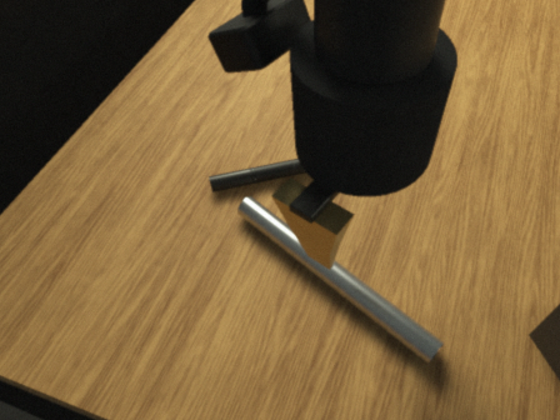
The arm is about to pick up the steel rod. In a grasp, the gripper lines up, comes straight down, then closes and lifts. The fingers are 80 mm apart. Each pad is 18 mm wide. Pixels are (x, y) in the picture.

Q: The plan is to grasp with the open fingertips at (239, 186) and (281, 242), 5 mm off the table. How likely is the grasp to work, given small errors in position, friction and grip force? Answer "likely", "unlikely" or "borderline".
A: unlikely
